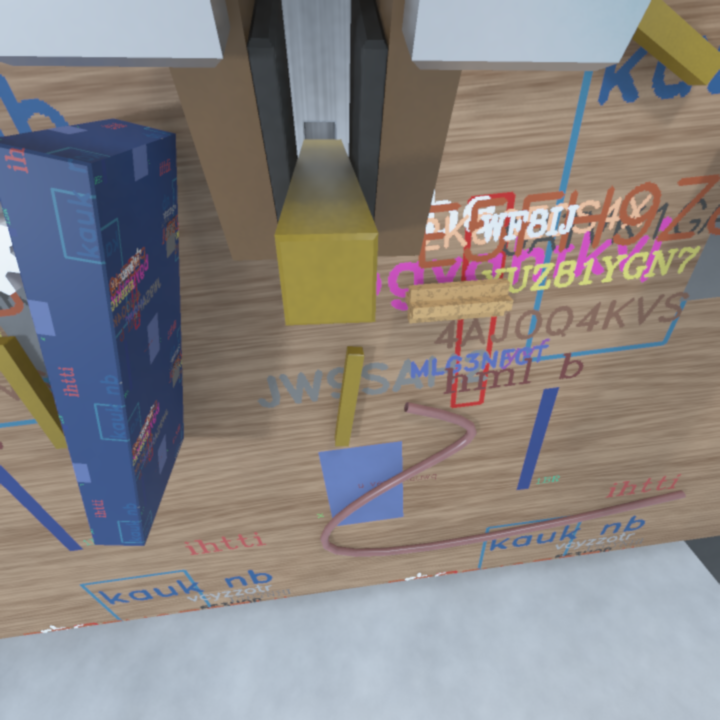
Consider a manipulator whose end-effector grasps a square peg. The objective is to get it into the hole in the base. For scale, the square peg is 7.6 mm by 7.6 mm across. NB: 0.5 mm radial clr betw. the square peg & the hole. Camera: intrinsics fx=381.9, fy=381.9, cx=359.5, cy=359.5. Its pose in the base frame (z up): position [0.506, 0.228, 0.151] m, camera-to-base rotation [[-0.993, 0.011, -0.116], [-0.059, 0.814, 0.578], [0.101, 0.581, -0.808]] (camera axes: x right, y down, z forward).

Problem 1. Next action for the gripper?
It's lined up and straight, so guide it straight in.
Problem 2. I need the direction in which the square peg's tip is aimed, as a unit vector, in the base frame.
[-0.02, 0.00, -1.00]
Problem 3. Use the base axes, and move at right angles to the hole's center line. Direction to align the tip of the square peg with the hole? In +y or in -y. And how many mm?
0.1 mm -y
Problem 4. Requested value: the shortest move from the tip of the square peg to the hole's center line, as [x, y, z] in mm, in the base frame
[0.0, -0.1, 0.0]
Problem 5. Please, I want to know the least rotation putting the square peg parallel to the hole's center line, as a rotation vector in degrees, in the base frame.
[0, -1, 0]
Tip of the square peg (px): (323, 159)
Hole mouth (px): (320, 140)
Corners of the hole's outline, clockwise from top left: (303, 122), (335, 121), (336, 157), (306, 157)
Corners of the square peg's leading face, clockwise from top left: (303, 139), (341, 139), (342, 179), (306, 179)
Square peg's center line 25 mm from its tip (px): (324, 185)
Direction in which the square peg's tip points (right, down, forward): [-0.08, -0.58, 0.81]
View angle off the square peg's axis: 8.0 deg
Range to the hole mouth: 12.5 cm
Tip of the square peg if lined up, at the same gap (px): (323, 159)
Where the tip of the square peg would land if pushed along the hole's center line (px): (320, 140)
